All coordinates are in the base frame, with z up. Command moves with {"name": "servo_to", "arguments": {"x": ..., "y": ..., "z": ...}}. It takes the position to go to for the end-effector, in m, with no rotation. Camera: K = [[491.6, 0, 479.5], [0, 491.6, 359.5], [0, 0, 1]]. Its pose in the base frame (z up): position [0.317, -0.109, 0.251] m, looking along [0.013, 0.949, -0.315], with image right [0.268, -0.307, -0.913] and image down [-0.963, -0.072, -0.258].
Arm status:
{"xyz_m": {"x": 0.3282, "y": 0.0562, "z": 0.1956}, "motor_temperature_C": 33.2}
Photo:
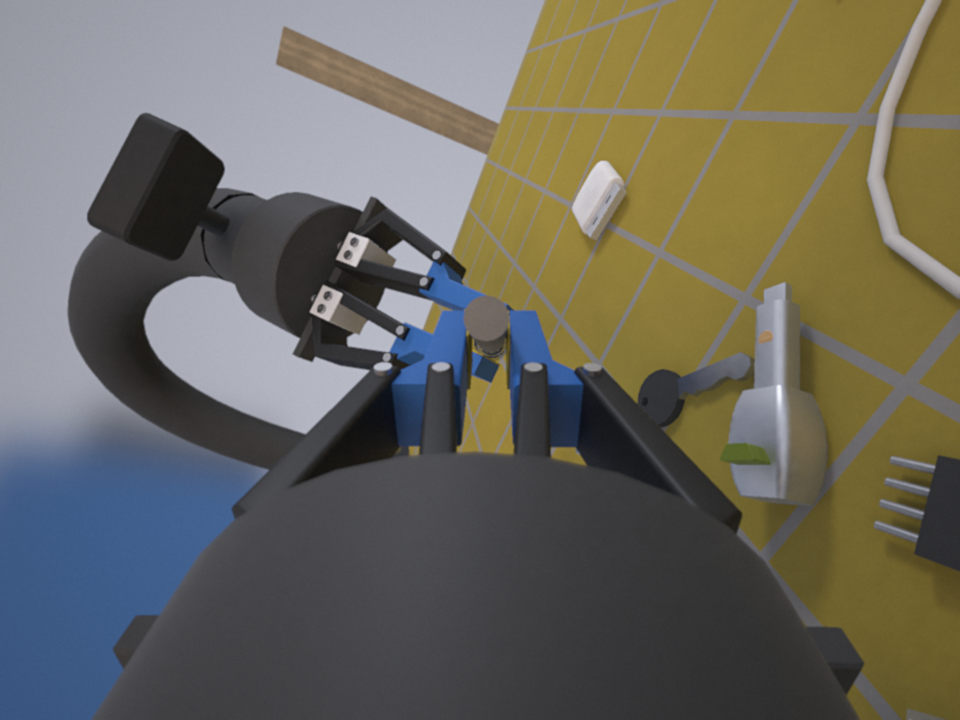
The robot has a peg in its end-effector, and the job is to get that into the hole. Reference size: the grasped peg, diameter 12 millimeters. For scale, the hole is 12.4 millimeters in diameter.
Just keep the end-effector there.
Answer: {"name": "servo_to", "arguments": {"x": 0.3282, "y": 0.0562, "z": 0.1956}}

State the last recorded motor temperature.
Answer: 33.2 C

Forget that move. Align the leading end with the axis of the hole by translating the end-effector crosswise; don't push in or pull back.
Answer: {"name": "servo_to", "arguments": {"x": 0.3283, "y": 0.0562, "z": 0.1956}}
